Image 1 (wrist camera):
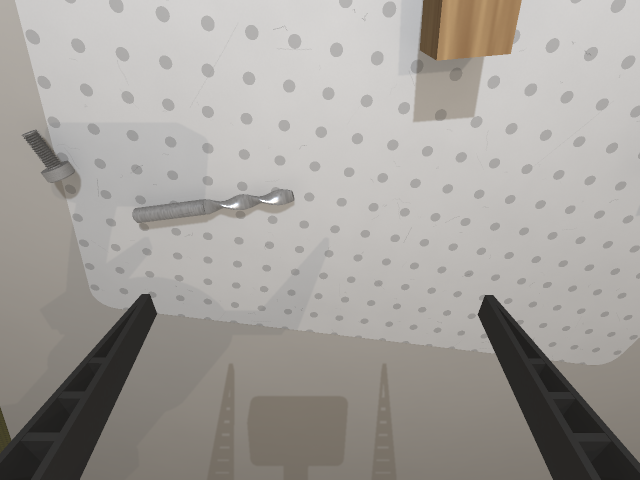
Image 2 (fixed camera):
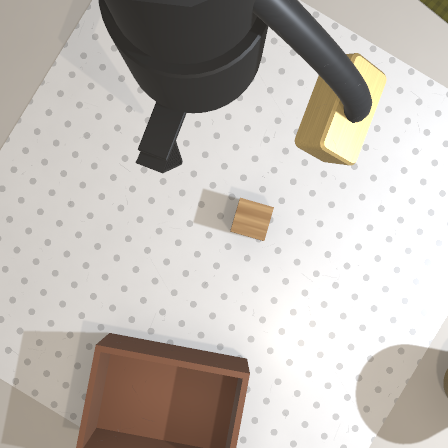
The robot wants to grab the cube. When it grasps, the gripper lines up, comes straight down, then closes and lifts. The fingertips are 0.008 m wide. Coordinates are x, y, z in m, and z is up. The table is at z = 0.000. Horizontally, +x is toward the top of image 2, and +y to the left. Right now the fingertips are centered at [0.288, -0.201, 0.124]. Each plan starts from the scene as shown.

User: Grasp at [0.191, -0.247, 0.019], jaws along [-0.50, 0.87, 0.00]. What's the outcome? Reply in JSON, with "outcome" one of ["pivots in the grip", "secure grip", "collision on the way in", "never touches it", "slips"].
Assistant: {"outcome": "slips"}

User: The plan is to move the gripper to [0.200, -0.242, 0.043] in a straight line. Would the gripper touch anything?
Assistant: No

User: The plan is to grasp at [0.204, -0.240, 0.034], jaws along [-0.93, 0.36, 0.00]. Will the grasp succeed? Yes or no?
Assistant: No

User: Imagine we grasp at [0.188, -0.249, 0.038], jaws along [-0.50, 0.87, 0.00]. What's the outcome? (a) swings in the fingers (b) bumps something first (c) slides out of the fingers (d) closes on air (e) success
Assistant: d

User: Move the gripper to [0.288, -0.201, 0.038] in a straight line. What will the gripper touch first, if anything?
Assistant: Nothing

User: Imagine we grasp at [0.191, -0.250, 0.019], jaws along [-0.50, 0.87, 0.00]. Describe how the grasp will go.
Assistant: It slips out as the fingers close.

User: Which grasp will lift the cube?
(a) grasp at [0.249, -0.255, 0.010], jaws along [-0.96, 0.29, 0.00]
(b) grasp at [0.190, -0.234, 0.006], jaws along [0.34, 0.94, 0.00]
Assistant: (b)

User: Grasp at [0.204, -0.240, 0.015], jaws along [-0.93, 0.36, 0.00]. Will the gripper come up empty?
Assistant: No.

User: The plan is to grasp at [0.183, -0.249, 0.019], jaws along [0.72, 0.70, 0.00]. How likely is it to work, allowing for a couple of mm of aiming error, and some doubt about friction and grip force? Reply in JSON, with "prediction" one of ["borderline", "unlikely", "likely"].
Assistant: {"prediction": "unlikely"}

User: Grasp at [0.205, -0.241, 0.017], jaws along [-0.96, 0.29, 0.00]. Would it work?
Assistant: Yes.

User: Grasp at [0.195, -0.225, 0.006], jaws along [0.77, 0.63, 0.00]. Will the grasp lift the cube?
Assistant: No.
